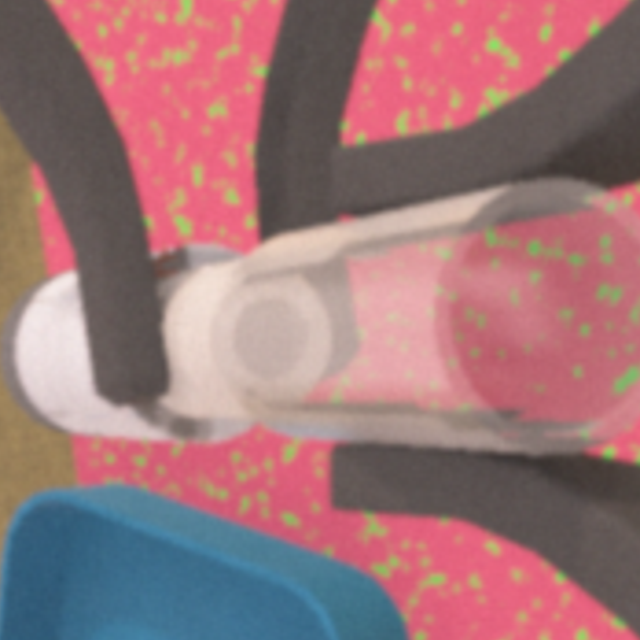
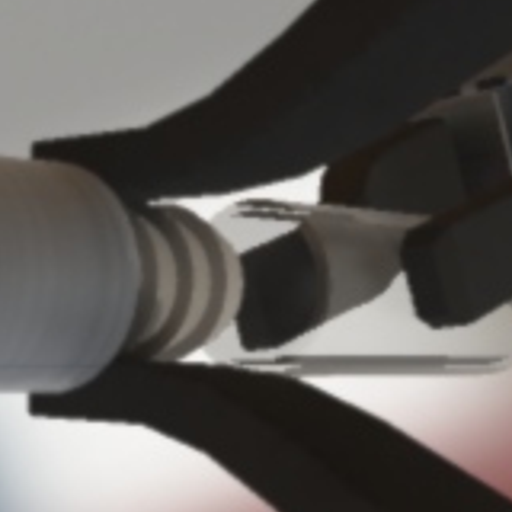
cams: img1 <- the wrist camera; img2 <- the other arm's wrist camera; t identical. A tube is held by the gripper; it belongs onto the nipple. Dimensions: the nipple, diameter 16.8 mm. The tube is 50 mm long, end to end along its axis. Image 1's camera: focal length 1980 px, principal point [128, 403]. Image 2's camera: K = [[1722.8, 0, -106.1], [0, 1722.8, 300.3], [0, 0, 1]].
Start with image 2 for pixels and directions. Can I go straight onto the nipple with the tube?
Yes. It's lined up and straight, so push it straight on.
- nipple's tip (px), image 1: [271, 338]
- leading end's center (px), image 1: [309, 335]
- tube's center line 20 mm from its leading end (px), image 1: [393, 328]
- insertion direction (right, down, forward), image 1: [-0.28, -0.01, 0.96]
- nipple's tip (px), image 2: [191, 284]
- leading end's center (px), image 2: [251, 287]
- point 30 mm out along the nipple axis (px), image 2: [348, 292]
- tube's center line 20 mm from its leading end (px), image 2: [352, 292]
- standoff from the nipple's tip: 1.07 cm
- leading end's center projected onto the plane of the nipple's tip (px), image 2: [191, 284]
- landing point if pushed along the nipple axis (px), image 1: [271, 338]
